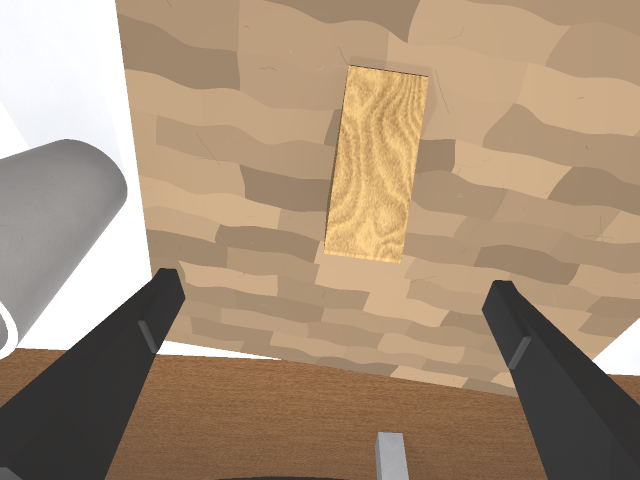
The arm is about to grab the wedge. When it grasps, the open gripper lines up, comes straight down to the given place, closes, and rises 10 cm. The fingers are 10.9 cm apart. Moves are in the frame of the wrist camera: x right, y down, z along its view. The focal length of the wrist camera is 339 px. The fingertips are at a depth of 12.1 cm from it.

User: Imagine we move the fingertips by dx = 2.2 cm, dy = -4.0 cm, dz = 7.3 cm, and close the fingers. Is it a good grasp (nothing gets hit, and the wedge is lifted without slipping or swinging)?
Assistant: Yes.

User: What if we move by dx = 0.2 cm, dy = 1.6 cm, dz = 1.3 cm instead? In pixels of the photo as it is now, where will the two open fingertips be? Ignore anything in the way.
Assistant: (200, 318) and (475, 330)

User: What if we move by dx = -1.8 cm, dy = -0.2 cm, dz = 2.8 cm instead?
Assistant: (167, 270) and (413, 279)
